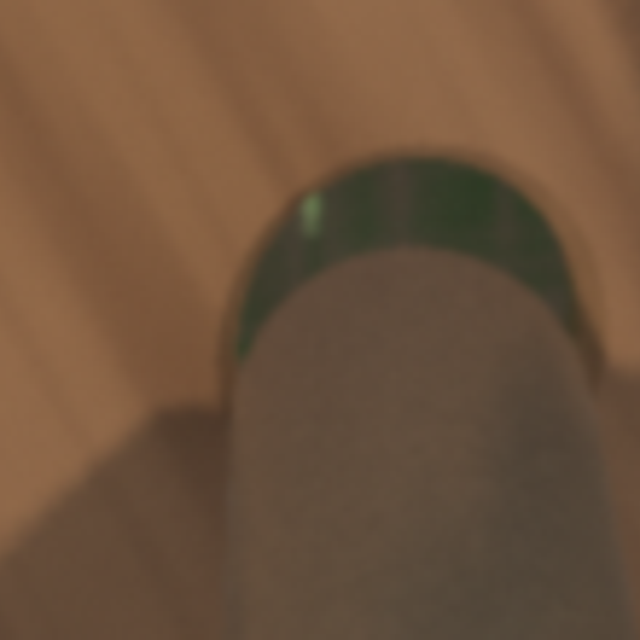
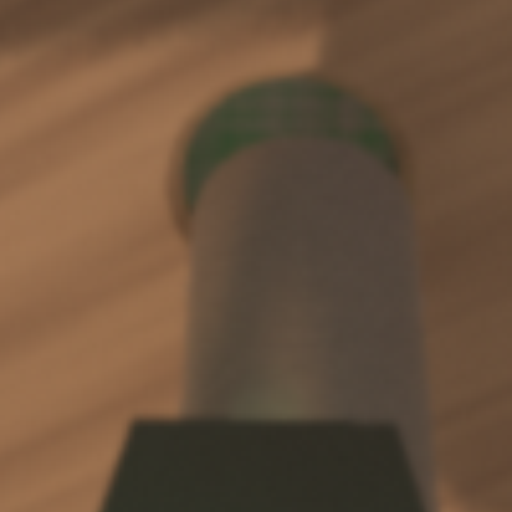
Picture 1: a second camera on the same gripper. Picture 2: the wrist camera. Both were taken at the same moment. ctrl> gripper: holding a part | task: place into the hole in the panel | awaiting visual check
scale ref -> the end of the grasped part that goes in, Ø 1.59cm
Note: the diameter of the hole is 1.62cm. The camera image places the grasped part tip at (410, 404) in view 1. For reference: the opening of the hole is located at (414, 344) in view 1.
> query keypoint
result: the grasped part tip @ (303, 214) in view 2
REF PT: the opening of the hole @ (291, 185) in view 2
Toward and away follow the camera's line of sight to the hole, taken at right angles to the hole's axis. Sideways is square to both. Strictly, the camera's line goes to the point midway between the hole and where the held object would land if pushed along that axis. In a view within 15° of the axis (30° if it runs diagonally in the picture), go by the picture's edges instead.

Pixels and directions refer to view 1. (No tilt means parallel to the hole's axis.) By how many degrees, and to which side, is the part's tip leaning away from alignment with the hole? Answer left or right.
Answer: 9.1 degrees, right
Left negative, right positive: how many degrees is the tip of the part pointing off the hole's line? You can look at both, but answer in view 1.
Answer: 9.1°
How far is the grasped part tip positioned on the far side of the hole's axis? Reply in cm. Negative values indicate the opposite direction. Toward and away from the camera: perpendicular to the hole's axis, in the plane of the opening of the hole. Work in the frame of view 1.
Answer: 0.05
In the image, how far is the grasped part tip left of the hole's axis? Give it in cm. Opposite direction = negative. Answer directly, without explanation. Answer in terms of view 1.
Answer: 0.11
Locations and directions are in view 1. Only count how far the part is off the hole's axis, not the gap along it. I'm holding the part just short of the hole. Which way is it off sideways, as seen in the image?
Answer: Left.
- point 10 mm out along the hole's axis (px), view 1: (465, 471)
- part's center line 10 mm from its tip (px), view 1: (421, 543)
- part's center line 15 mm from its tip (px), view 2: (304, 343)
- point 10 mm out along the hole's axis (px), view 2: (291, 244)
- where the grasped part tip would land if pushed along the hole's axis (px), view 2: (302, 196)
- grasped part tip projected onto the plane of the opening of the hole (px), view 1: (395, 366)
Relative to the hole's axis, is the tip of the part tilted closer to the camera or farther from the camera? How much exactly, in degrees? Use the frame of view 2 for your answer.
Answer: 9.7° closer
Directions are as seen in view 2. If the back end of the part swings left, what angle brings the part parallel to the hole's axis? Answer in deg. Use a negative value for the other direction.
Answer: 0.0
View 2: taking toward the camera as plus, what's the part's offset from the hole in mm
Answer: -0.9 mm
